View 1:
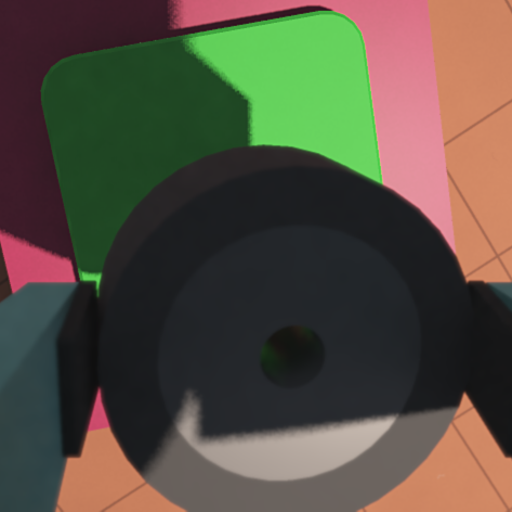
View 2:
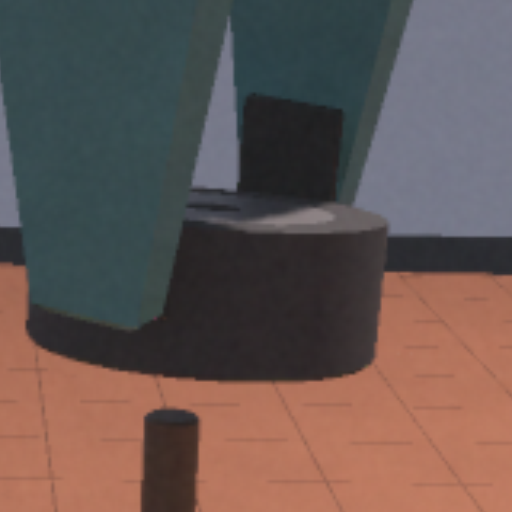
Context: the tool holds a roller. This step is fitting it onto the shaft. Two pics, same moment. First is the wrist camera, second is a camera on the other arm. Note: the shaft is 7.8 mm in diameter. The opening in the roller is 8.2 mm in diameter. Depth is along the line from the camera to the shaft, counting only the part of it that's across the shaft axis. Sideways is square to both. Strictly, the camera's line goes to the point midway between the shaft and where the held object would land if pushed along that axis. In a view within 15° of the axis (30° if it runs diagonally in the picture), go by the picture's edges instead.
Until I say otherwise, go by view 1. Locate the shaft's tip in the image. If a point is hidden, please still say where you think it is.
(258, 255)
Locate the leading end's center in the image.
(259, 304)
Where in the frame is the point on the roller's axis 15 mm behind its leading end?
(284, 344)
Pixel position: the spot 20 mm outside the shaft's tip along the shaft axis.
(278, 297)
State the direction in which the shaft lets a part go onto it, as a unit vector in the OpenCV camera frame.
[-0.07, -0.19, 0.98]
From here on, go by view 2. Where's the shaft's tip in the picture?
(172, 415)
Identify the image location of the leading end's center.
(199, 346)
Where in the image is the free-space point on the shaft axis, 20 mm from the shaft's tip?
(178, 274)
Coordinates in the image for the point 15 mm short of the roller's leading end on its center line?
(208, 237)
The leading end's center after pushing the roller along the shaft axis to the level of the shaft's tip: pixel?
(196, 422)
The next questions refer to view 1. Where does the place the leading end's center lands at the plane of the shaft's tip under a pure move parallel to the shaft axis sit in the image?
(250, 281)
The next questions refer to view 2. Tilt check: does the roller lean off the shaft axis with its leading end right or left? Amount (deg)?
left, 2 deg
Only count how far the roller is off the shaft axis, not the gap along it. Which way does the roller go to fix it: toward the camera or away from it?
Away from the camera, 3.0 mm.
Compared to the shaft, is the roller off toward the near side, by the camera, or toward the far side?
Toward the near side, 3.0 mm.
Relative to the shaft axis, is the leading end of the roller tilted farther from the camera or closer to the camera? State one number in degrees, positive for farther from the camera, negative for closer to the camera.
-4
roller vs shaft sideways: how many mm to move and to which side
3.3 mm, left
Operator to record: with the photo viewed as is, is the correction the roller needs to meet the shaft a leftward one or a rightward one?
Leftward
